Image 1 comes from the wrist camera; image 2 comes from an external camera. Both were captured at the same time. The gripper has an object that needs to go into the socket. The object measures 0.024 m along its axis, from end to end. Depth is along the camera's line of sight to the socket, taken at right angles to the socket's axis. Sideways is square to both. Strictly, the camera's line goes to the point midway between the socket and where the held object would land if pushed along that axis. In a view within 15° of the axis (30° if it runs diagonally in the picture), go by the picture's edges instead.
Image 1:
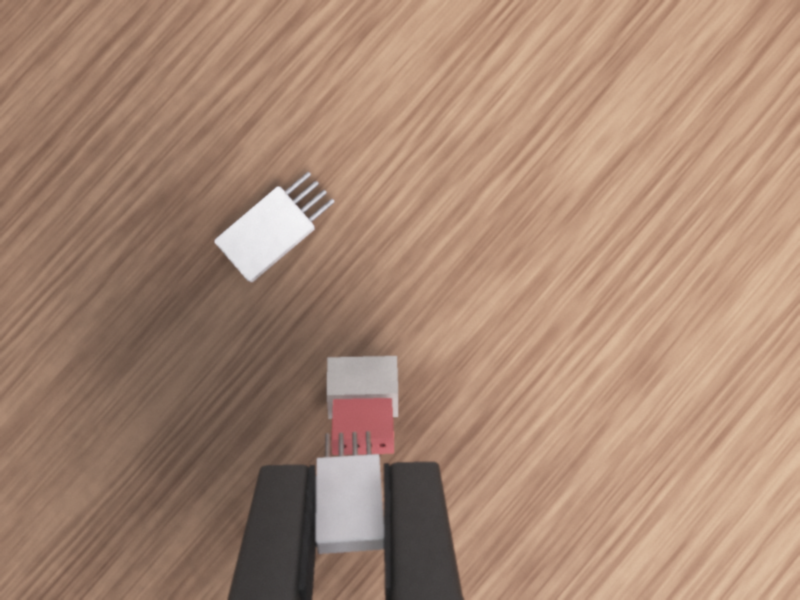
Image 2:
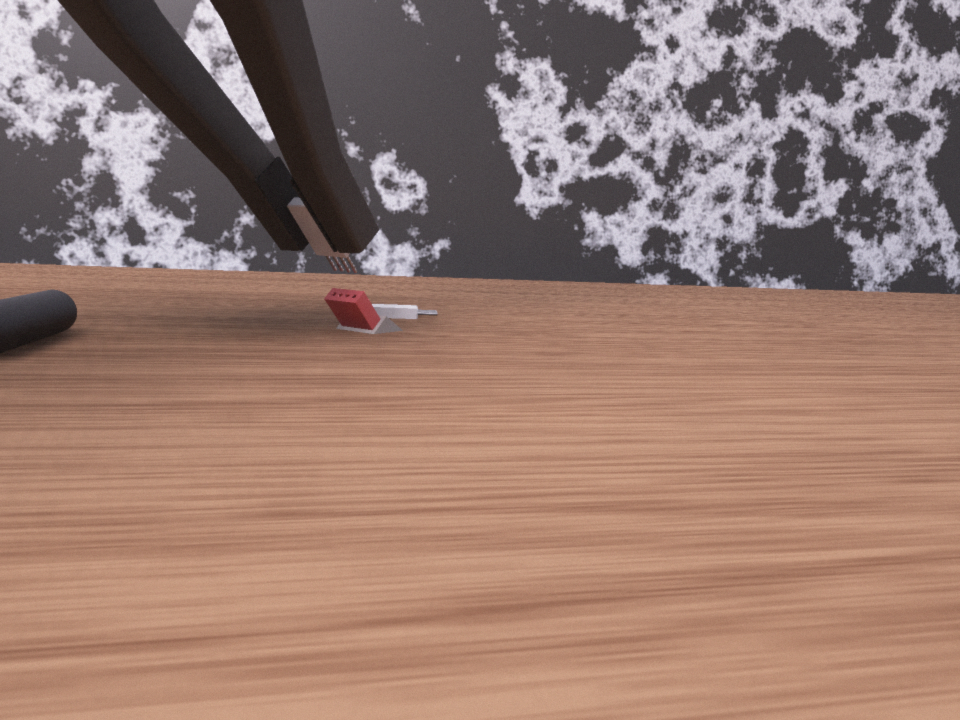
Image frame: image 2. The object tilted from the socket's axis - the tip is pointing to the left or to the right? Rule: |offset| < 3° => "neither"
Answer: neither
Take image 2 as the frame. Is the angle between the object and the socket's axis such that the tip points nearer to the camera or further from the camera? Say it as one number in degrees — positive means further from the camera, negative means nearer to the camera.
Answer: 2
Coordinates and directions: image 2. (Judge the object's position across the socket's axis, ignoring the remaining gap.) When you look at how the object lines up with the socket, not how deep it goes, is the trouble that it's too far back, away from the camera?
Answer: Yes
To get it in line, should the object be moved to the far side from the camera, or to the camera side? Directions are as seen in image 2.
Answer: To the camera side, 6.1 mm.
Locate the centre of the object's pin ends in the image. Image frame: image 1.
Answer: (347, 433)
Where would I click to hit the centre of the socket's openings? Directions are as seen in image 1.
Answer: (362, 446)
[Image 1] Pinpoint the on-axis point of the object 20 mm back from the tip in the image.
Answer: (350, 523)
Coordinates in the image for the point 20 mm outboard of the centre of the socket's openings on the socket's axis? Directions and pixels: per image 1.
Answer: (363, 533)
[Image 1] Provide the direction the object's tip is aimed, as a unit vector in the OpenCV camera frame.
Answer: [-0.07, -0.62, 0.78]
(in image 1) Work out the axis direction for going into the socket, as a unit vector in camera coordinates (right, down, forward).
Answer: [-0.04, -0.62, 0.78]
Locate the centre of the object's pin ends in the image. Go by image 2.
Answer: (345, 270)
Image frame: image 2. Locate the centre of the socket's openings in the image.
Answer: (343, 295)
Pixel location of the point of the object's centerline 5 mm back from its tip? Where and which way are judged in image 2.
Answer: (337, 257)
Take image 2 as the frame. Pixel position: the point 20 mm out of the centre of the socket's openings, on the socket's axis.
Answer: (309, 240)
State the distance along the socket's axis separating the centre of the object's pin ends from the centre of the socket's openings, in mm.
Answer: 2.7 mm
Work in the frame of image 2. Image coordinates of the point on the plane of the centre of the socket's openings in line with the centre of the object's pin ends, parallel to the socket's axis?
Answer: (349, 277)
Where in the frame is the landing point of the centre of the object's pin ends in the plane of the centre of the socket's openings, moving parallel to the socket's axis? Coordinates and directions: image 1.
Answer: (347, 423)
